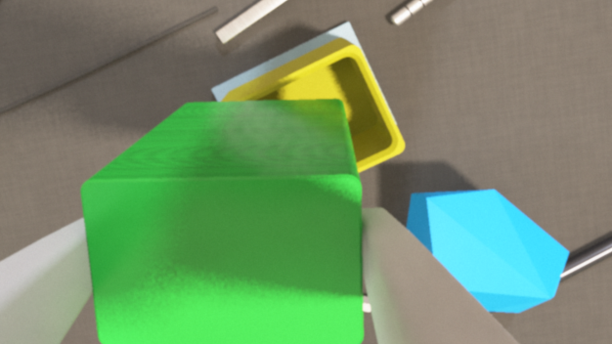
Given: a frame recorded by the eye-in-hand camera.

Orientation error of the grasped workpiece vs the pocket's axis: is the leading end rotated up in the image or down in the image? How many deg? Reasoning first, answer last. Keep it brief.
Leading end at x=264, y=152
50 mm back along its center line: x=247, y=200
If it were straight, that would be at x=254, y=197
The difference has a component of 3.2 px down in the image
At about 3.34 px/mm, that's 3.2 / 3.34 = 1.0 mm
Its rear end leans asin(1.0 / 50) = 1° that way, so its leading end points up in the image
Answer: 1° up

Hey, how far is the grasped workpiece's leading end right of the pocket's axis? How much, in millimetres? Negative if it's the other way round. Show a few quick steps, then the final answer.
Leading end at x=264, y=152, pocket at x=306, y=133
Gap along the axis ≈ 22.3 mm
Pushed straight in, it lands at x=267, y=138
Its miss has a component of 38.6 px left
Scale that way ≈ 2.41 px/mm
Offset = 38.6 / 2.41 = 16.0 mm
Answer: -16.0

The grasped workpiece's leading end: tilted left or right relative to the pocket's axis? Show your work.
Leading end at x=264, y=152
50 mm back along its center line: x=247, y=200
If it were straight, that would be at x=254, y=197
The difference has a component of 7.6 px left
At about 3.5 px/mm, that's 7.6 / 3.5 = 2.2 mm
Its rear end leans asin(2.2 / 50) = 3° that way, so its leading end points right
Answer: right

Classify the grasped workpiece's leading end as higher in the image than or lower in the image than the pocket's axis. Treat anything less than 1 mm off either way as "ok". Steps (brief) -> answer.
Leading end at x=264, y=152, pocket at x=306, y=133
Gap along the axis ≈ 22.3 mm
Pushed straight in, it lands at x=267, y=138
Its miss has a component of 5.9 px down in the image
Scale that way ≈ 2.35 px/mm
Offset = 5.9 / 2.35 = 2.5 mm
Answer: lower

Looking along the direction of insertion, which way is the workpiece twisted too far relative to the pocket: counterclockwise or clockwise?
clockwise

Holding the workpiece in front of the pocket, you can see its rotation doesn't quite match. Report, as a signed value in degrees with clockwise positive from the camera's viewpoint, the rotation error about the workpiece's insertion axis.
+24 degrees

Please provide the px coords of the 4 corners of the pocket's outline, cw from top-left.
x=215, y=120, x=353, y=53, x=396, y=145, x=262, y=208

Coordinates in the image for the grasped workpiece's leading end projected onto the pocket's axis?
x=307, y=146
